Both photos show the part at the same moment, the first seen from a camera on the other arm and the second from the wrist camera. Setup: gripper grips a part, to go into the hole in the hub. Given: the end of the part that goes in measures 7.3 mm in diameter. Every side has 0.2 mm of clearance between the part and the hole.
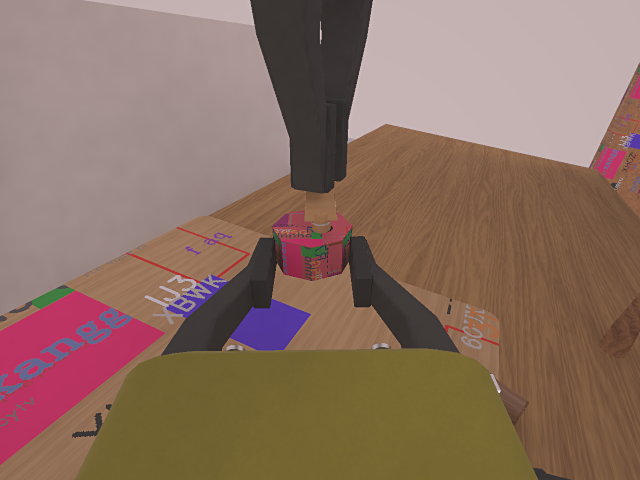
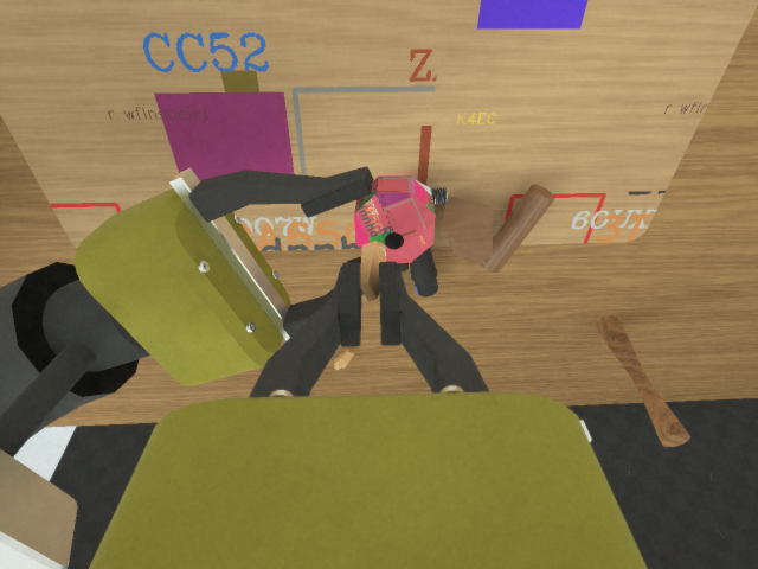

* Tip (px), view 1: [321, 228]
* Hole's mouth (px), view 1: [323, 228]
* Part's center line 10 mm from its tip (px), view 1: [320, 205]
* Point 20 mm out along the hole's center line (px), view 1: [323, 181]
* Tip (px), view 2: [377, 249]
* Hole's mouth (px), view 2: [394, 241]
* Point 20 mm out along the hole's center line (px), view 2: [393, 269]
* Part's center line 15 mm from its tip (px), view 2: [372, 270]
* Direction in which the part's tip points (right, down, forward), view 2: [0.11, -0.58, 0.81]
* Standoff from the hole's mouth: 3.5 mm
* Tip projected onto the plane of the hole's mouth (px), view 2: [377, 244]
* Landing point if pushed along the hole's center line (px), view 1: [321, 236]
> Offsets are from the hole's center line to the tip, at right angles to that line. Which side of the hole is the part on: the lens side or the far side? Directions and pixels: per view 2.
the far side
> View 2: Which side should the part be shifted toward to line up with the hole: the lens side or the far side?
the lens side
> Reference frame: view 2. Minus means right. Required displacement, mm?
-6.3 mm
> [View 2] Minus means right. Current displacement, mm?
6.3 mm
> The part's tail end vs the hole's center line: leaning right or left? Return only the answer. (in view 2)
Left
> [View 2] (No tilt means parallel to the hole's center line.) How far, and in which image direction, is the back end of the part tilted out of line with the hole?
3.8° to the left
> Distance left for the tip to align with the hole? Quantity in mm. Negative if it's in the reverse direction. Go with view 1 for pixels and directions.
-0.9
